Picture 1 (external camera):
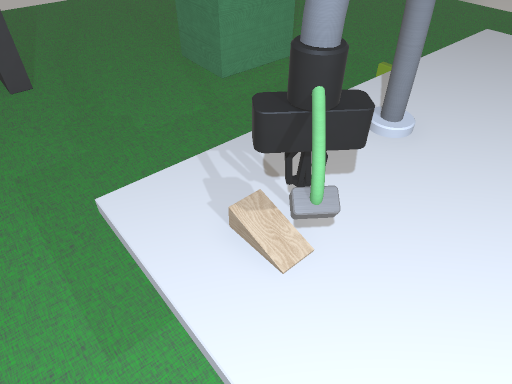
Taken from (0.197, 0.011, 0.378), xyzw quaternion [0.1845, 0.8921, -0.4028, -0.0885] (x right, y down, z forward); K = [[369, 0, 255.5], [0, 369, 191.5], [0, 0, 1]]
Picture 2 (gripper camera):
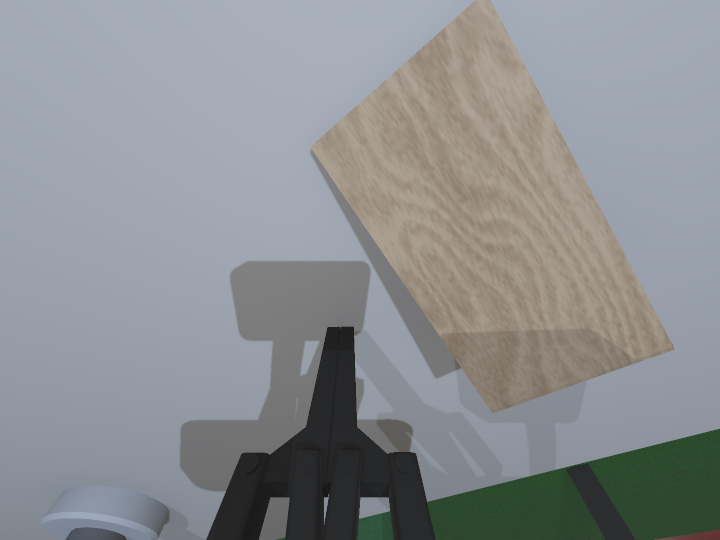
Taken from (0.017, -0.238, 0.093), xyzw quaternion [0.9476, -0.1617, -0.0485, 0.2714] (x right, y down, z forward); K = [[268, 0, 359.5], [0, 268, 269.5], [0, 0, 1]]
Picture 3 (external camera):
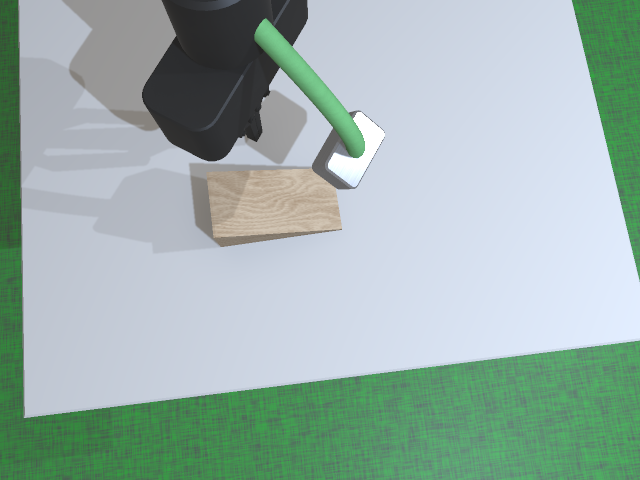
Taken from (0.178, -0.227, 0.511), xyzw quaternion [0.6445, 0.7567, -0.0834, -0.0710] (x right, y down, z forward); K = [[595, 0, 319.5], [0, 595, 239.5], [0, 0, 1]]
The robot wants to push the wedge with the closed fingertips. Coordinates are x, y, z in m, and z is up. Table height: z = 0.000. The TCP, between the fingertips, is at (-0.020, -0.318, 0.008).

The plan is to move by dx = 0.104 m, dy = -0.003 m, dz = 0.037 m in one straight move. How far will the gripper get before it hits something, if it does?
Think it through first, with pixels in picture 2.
Path of the gripper's tip: (341, 334) to (704, 353)
Height above the table: 0.008 m to 0.045 m
After 0.037 m, a finger hits the wedge at (447, 345).
Answer: About 0.037 m

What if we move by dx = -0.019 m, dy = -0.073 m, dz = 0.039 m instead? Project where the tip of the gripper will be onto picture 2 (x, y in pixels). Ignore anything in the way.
(356, 510)
